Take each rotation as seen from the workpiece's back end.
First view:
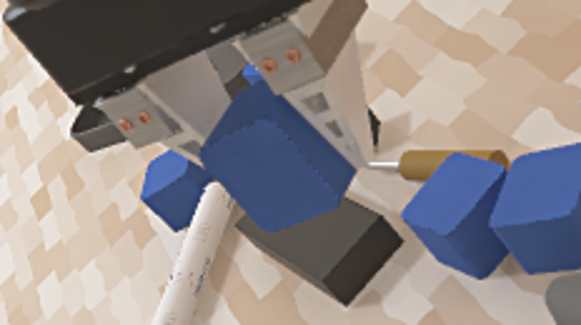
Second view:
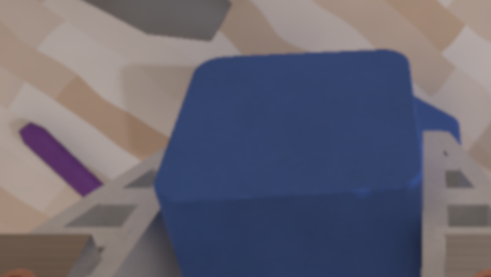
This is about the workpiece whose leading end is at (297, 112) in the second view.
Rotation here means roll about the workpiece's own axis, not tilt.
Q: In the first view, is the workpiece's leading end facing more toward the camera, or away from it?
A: Toward

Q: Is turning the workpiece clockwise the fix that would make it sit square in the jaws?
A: No

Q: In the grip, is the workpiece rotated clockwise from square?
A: Yes

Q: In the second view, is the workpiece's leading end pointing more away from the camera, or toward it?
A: Toward
